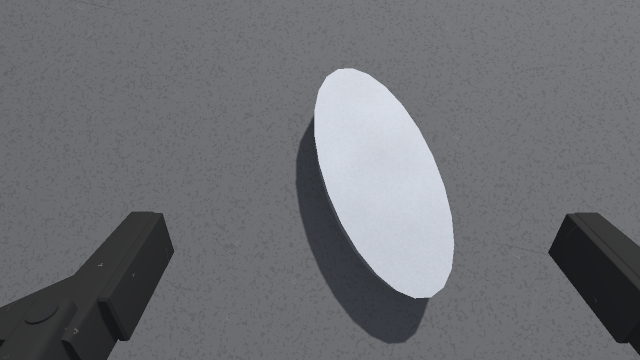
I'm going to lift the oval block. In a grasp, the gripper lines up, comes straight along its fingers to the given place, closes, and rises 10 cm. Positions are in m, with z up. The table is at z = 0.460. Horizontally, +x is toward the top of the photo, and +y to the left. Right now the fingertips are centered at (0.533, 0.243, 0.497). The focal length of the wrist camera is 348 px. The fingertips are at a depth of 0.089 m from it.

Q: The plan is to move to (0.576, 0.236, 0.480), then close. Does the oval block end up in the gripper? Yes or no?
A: No

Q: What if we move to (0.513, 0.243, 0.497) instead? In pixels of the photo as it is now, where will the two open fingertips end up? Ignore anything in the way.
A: (161, 313) and (567, 315)

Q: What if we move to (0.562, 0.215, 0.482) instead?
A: (286, 142) and (598, 142)

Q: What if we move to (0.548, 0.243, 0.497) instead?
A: (174, 173) and (547, 174)

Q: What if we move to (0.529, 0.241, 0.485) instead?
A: (193, 248) and (537, 249)
